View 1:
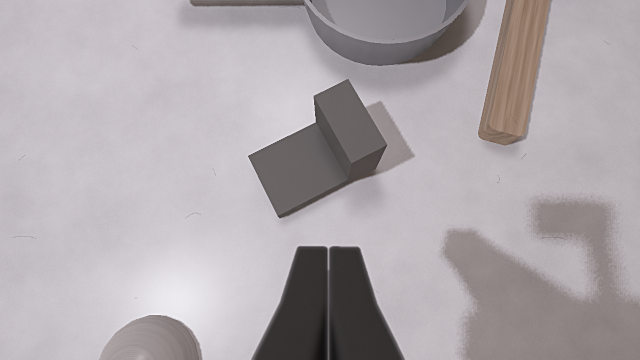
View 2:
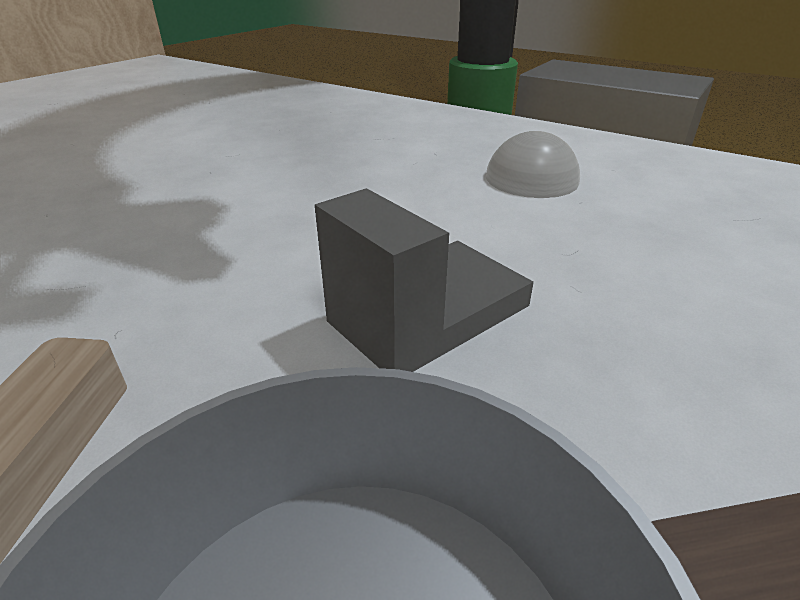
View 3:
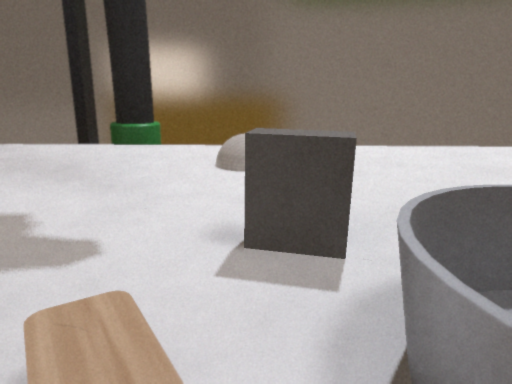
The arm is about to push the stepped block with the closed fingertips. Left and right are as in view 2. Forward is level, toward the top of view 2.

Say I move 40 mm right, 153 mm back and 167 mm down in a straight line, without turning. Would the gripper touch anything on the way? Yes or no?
Yes
